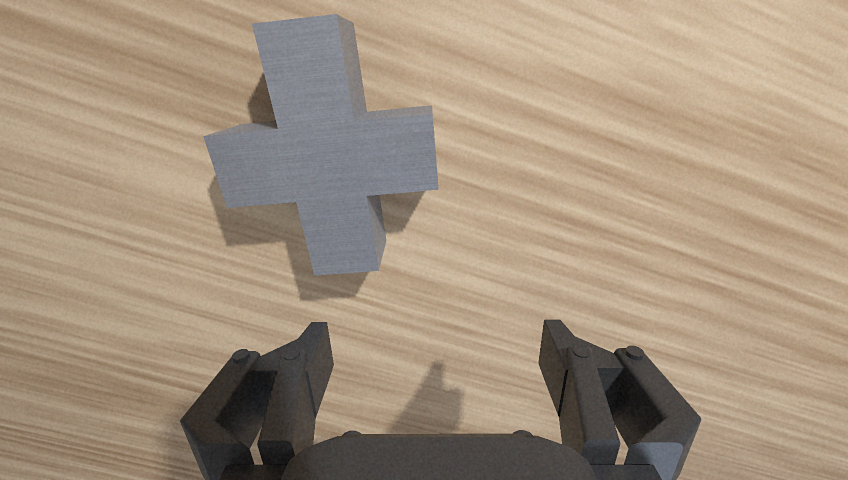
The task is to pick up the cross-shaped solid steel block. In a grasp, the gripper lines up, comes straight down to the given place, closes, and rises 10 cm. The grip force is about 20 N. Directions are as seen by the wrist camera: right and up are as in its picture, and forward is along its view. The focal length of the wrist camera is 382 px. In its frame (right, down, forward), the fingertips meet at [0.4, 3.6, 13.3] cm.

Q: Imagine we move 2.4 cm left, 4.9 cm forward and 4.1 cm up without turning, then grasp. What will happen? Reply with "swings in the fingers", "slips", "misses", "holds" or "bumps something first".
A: swings in the fingers

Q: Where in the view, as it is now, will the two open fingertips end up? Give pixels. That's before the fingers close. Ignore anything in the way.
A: [305, 231] and [459, 229]

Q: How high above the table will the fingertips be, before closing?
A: 0.8 cm
